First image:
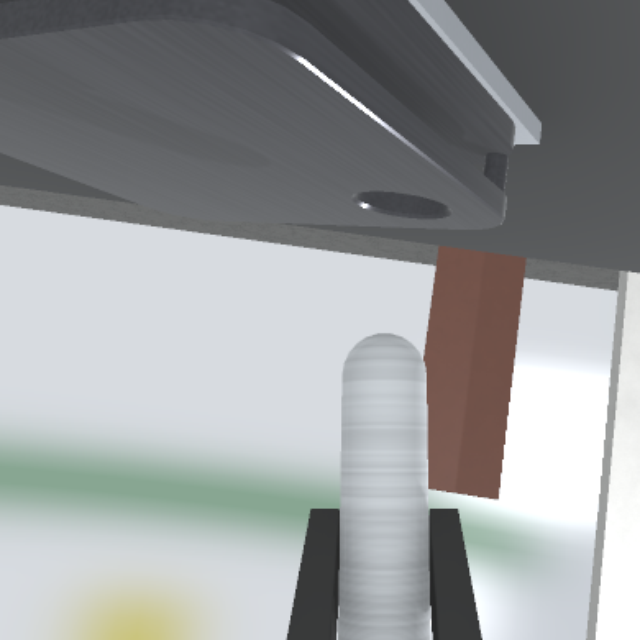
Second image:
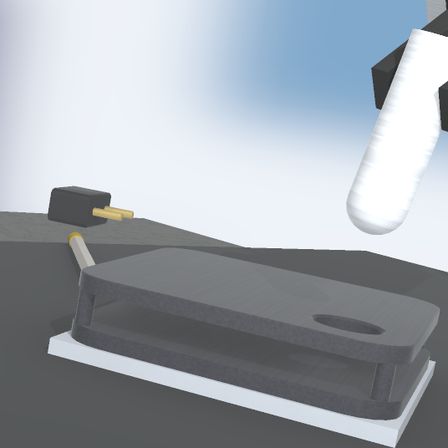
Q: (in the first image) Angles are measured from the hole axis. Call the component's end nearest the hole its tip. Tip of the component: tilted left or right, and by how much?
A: Left by 8°
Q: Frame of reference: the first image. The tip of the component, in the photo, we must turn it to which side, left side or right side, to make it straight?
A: right
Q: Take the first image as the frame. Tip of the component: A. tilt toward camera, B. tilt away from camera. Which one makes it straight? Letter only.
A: A
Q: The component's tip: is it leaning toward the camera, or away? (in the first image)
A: away
